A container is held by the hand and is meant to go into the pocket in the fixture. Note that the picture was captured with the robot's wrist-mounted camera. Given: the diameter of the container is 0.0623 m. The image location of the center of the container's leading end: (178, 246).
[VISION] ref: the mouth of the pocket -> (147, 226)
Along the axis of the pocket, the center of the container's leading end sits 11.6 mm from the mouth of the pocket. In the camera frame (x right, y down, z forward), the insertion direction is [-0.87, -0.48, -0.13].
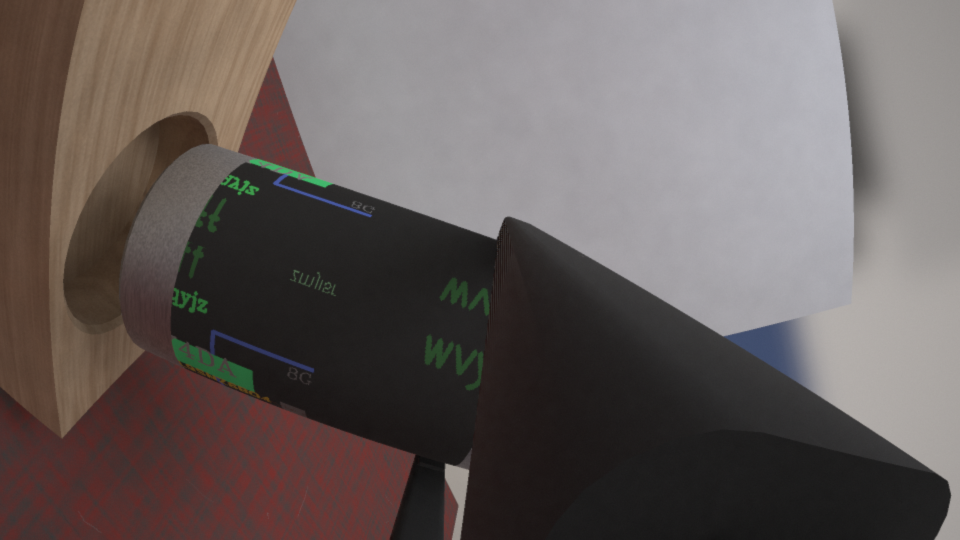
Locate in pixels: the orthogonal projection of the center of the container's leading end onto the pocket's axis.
(176, 245)
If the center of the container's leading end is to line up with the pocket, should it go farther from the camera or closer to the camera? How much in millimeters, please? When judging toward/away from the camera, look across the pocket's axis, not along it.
closer, 2 mm
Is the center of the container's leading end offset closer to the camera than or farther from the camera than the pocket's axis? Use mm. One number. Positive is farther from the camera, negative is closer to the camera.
2
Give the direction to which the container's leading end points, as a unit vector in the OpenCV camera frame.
[-0.94, -0.32, -0.09]
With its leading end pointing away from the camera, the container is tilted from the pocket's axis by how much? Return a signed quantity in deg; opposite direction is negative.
5
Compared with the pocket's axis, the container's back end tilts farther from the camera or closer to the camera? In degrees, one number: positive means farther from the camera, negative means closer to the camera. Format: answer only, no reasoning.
-5
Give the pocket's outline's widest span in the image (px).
234 px
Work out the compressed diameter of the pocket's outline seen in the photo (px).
103 px
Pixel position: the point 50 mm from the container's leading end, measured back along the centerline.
(332, 304)
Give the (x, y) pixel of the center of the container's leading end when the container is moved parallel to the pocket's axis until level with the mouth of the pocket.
(149, 228)
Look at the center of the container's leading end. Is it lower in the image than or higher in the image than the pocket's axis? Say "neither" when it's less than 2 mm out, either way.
neither
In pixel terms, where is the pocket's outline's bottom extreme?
(94, 328)
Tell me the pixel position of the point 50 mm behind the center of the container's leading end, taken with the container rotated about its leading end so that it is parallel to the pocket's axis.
(322, 332)
